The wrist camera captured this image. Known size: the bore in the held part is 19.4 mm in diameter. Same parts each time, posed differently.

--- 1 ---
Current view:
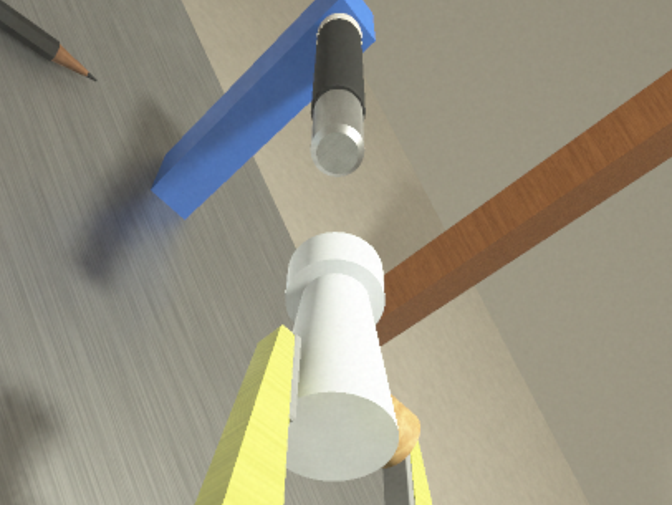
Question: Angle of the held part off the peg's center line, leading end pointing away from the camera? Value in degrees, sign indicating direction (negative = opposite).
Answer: 0
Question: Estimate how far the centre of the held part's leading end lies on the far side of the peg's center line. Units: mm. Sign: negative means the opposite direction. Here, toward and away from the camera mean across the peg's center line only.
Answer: 0.0
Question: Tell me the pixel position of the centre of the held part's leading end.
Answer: (335, 274)
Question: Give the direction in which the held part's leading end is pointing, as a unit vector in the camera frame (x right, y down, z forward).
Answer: [0.00, -0.72, 0.69]

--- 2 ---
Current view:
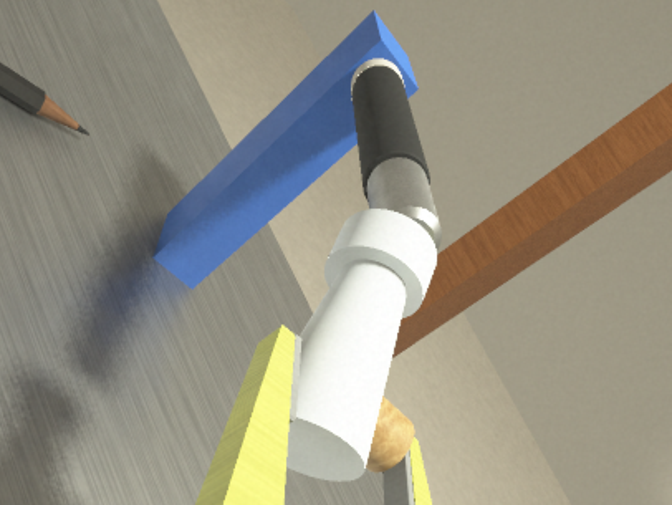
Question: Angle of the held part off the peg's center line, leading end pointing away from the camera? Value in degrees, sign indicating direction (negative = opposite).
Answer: -12
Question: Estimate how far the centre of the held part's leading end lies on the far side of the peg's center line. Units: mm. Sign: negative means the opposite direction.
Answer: -6.7
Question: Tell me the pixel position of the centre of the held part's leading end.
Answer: (388, 248)
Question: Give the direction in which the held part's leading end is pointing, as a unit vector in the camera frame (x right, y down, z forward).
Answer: [0.33, -0.83, 0.45]

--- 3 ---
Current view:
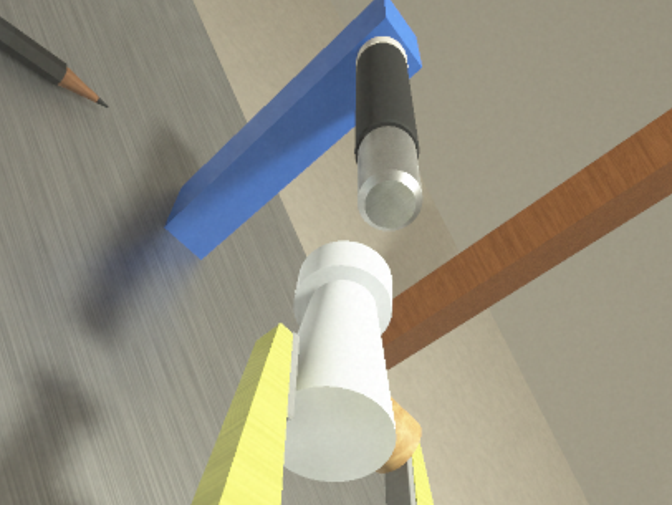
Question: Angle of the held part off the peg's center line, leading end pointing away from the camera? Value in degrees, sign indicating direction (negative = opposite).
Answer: 2
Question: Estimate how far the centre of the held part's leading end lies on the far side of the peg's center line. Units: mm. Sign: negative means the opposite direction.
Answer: 9.4
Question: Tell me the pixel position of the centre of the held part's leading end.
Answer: (345, 283)
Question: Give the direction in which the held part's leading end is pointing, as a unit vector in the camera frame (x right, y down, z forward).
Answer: [0.05, -0.68, 0.73]

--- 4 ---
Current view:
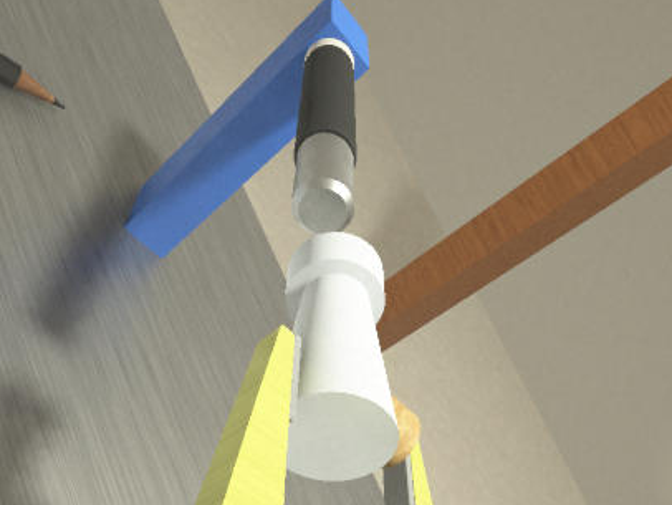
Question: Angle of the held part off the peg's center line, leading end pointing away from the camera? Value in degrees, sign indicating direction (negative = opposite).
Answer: 0
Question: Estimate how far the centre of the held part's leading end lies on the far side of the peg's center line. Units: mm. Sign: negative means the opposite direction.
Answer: 2.2
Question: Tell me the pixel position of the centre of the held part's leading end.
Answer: (335, 274)
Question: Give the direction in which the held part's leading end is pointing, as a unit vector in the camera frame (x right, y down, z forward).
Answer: [0.00, -0.72, 0.69]

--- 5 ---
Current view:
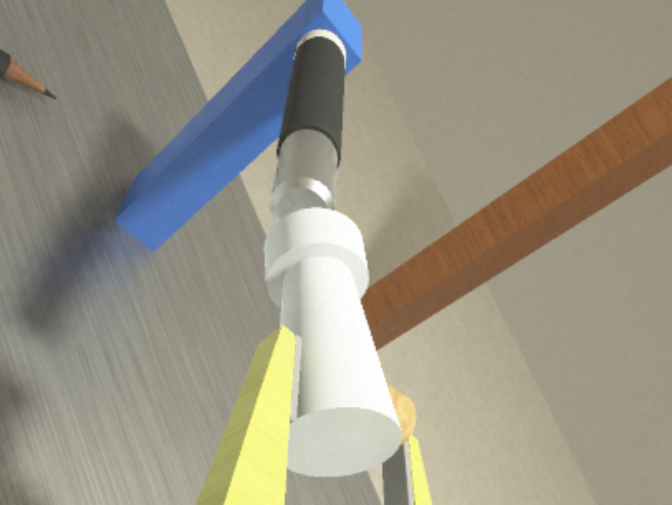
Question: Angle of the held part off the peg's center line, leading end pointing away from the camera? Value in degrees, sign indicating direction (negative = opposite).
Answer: -8
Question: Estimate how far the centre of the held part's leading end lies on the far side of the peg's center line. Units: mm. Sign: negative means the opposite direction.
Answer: -4.7
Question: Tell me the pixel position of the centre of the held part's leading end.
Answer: (313, 247)
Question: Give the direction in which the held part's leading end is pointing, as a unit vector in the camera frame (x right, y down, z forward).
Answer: [-0.11, -0.83, 0.55]

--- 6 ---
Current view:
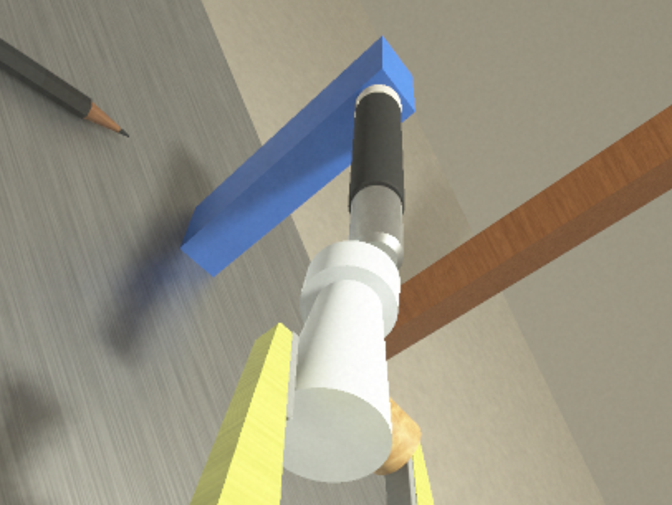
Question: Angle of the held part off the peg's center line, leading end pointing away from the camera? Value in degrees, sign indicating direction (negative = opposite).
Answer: 3
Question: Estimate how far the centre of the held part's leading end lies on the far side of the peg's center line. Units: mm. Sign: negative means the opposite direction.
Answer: -17.5
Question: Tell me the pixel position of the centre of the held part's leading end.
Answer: (352, 283)
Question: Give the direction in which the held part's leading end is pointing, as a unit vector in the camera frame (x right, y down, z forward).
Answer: [0.10, -0.68, 0.72]

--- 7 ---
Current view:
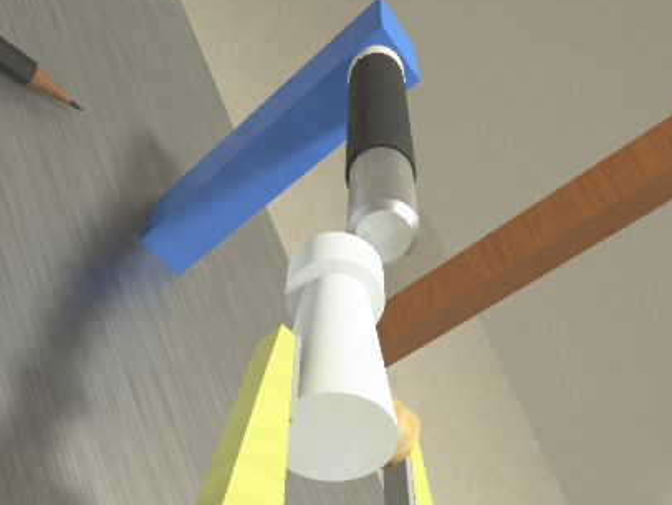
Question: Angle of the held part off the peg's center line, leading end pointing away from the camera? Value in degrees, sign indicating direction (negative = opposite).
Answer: -1
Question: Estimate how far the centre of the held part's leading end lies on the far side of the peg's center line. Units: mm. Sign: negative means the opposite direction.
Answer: 10.1
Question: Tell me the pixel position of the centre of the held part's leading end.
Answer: (335, 274)
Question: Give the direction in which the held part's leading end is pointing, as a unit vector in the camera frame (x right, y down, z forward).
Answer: [0.00, -0.72, 0.69]

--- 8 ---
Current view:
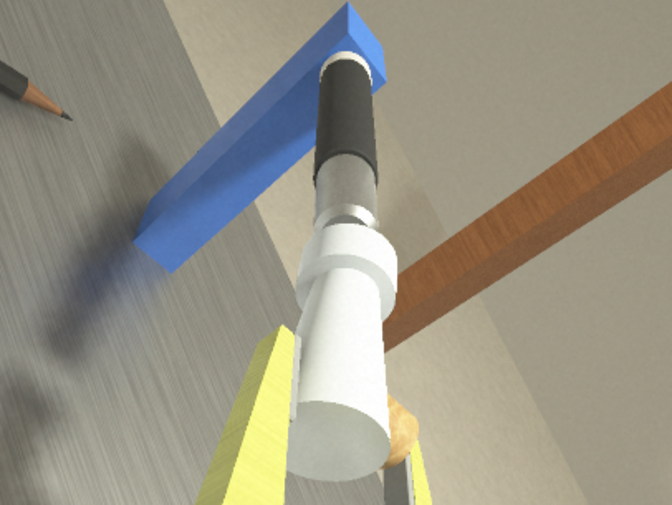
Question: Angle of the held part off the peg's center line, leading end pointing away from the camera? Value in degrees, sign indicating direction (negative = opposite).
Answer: -4
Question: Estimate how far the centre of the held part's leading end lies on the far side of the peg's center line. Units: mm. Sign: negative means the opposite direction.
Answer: -2.3
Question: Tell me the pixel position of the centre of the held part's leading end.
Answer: (349, 264)
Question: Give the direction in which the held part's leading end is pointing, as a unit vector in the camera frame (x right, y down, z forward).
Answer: [0.09, -0.77, 0.63]
